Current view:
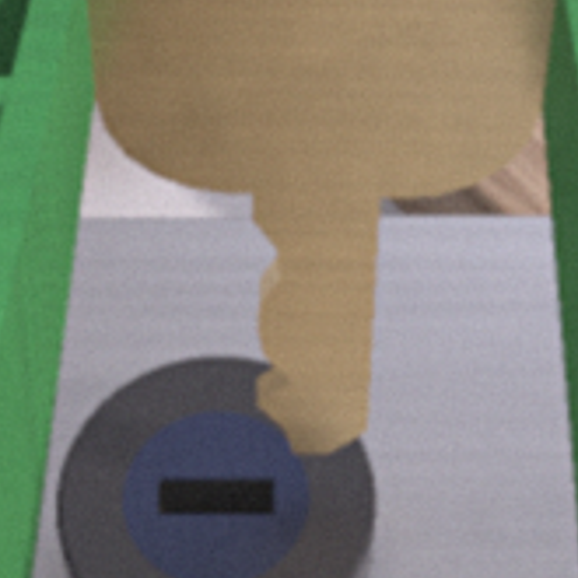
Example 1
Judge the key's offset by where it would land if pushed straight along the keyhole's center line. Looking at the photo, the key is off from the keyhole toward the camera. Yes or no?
No

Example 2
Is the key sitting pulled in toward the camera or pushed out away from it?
Pushed out away from the camera, 1 mm.

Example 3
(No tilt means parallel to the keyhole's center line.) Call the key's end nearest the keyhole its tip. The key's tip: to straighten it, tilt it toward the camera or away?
Away, by 11°.

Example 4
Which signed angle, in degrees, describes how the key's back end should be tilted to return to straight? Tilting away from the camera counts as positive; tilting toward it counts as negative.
-11°

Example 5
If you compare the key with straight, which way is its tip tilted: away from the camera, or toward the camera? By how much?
Toward the camera, 11 degrees

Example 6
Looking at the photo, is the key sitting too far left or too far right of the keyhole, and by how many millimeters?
Too far right, 7 mm

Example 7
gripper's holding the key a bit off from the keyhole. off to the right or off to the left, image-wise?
to the right

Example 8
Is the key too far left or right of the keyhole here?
right
